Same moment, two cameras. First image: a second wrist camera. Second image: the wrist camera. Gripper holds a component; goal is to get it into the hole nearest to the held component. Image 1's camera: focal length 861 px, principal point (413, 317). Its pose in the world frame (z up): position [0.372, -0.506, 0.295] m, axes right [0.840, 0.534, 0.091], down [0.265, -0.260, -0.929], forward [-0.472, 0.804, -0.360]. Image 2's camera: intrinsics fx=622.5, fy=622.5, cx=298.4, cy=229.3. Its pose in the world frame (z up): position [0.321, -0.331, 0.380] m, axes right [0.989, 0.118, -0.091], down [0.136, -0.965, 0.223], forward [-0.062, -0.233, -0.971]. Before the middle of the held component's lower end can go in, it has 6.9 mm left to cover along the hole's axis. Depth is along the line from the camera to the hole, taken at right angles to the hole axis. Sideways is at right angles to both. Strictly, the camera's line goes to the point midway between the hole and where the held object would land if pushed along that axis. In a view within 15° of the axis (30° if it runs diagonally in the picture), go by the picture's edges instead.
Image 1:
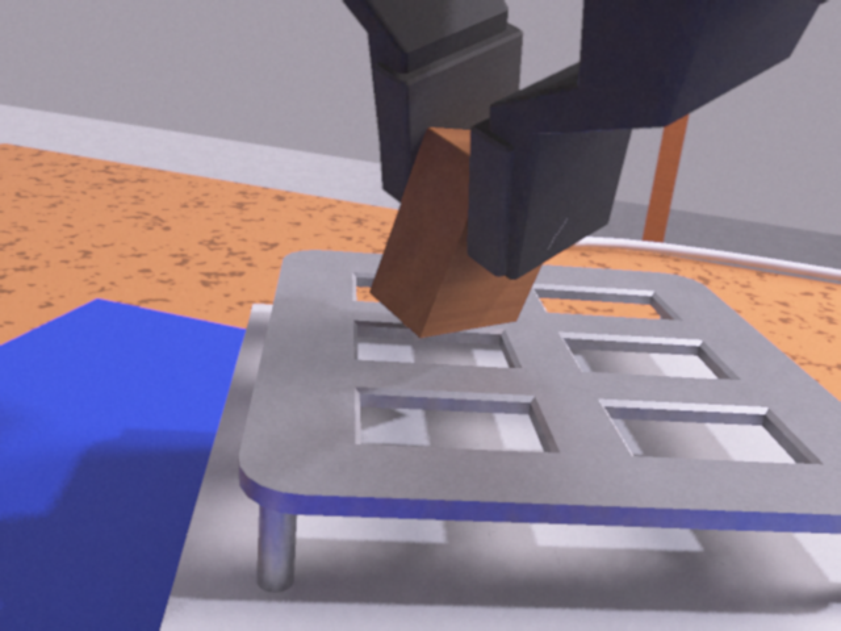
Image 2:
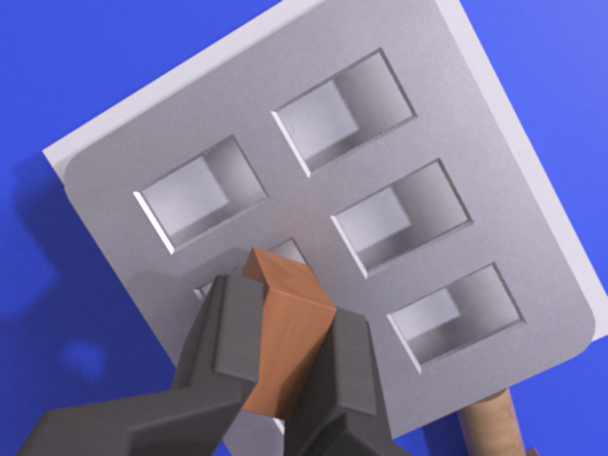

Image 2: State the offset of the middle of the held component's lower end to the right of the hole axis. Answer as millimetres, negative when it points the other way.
1
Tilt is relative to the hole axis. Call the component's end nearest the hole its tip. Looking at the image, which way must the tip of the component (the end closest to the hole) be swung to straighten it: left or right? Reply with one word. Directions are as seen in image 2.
right
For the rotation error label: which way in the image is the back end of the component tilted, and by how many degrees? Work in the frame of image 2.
Right, 14°
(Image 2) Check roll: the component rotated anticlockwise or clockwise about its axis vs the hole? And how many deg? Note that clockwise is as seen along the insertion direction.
39° anticlockwise
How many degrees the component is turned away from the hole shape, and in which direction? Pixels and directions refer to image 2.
39° counterclockwise
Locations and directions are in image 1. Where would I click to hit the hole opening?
(434, 343)
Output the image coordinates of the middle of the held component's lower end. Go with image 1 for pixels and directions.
(444, 308)
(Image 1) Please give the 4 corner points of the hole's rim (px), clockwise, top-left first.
(357, 321), (501, 330), (517, 366), (358, 357)
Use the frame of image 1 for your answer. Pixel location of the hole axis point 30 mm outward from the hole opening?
(452, 175)
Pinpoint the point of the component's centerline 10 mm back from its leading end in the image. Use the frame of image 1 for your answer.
(464, 259)
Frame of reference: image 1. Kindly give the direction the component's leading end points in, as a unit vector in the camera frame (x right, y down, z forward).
[-0.32, 0.83, 0.45]
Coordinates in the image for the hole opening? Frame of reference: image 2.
(260, 293)
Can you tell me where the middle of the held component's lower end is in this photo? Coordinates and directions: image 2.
(261, 303)
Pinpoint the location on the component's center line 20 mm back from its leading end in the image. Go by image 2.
(272, 336)
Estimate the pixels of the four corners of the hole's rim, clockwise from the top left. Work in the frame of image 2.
(197, 290), (291, 240), (324, 296), (231, 344)
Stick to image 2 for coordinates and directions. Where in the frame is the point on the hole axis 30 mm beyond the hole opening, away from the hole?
(237, 342)
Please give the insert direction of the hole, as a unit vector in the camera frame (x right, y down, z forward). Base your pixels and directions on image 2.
[0.09, -0.22, 0.97]
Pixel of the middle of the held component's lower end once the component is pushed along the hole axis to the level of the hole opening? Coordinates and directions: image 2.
(265, 293)
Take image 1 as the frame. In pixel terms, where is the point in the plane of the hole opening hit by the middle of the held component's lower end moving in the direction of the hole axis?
(440, 344)
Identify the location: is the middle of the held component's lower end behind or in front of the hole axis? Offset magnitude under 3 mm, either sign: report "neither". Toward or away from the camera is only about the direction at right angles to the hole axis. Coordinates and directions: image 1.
neither
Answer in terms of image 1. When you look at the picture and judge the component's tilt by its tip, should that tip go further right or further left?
The tip should go further right.
